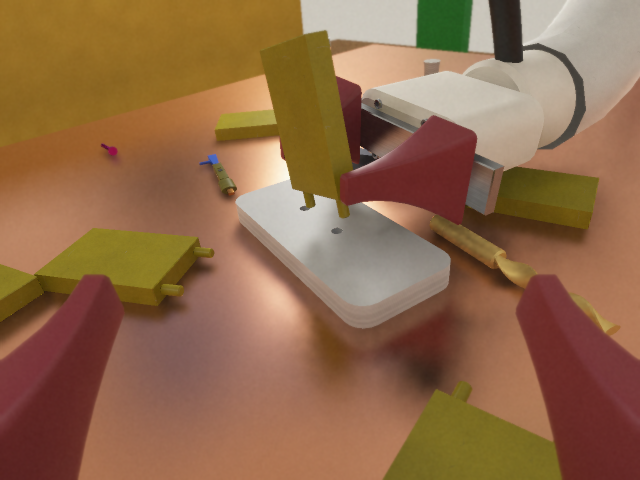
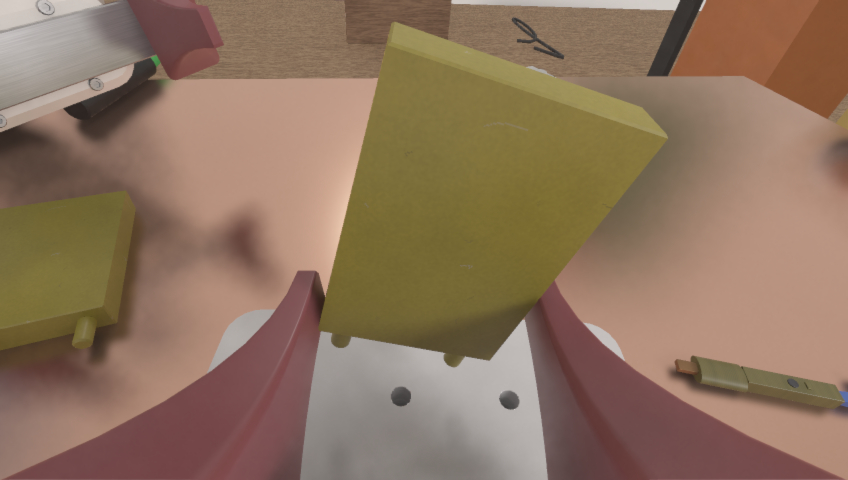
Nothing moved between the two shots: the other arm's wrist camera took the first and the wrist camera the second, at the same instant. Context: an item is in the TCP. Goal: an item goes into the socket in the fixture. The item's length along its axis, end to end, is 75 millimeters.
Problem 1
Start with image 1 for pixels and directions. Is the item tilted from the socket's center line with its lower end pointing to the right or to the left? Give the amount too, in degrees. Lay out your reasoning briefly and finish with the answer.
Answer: Lower end at (326, 211)
50 mm back along its center line: (303, 102)
If it were straight, that would be at (318, 104)
The difference has a component of 15.0 px to the left
At about 2.39 px/mm, that's 15.0 / 2.39 = 6.3 mm
Its rear end leans asin(6.3 / 50) = 7° that way, so its lower end points to the right
Answer: right, 7°
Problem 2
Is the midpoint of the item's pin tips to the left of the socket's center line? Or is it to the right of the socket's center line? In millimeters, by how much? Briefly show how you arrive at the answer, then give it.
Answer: Lower end at (326, 211), socket at (320, 218)
Gap along the axis ≈ 13.6 mm
Pushed straight in, it lands at (328, 236)
Its miss has a component of 7.3 px to the right
Scale that way ≈ 2.01 px/mm
Offset = 7.3 / 2.01 = 3.6 mm
Answer: right, 3.6 mm
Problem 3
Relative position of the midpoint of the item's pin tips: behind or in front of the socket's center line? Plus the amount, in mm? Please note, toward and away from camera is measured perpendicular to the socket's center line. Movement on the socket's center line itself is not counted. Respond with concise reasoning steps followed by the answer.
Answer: Image 1: lower end at (326, 211), socket at (320, 218)
Image 2: lower end at (397, 350), socket at (455, 397)
Let g be the gap along the axis, d the offset away from image 1's camera, and s the offset to the right in image 1
s ≈ 3.6 mm
In image 1 it looks 3.2 mm out along the axis: 0.87 g + 0.5 d = 3.2
In image 2 it looks -17.7 mm across the axis (right is positive): 0.97 d - 0.23 s = -17.7
Solving: g = 13.7 mm, d = -17.4 mm
Answer: in front, 17.4 mm
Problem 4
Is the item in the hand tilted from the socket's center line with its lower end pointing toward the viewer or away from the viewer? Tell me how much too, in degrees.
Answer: toward, 12°
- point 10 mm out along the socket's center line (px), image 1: (318, 201)
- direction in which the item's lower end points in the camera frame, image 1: [0.21, 0.91, 0.35]
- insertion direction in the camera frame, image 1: [0.08, 0.84, 0.54]
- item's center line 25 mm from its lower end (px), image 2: (426, 292)
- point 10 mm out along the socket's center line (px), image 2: (460, 380)
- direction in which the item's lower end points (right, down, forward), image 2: [-0.30, 0.70, 0.64]
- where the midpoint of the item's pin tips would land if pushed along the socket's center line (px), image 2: (396, 376)
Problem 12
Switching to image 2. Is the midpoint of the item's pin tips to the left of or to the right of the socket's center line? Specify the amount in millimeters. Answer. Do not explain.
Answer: left, 17.4 mm
